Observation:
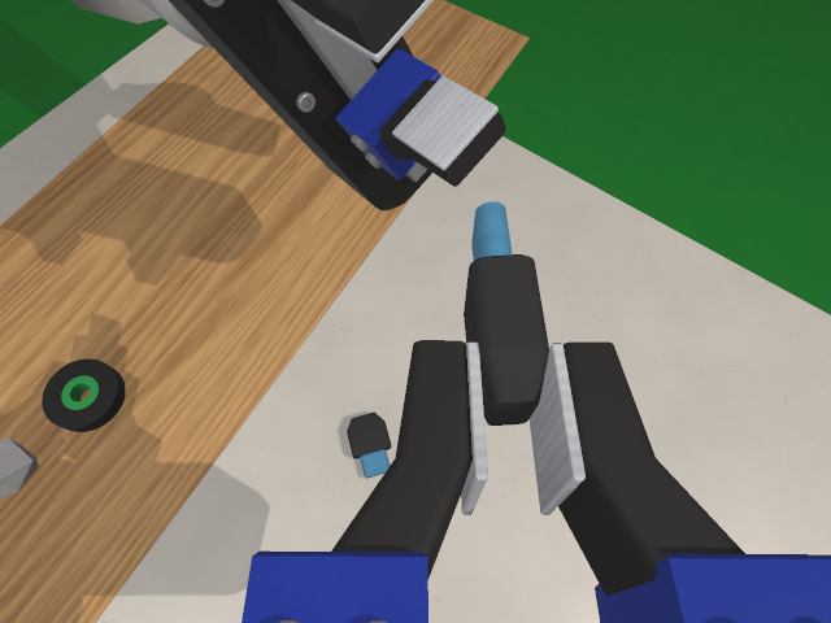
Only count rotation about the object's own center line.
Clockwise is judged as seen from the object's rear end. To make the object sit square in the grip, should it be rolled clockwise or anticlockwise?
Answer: Clockwise
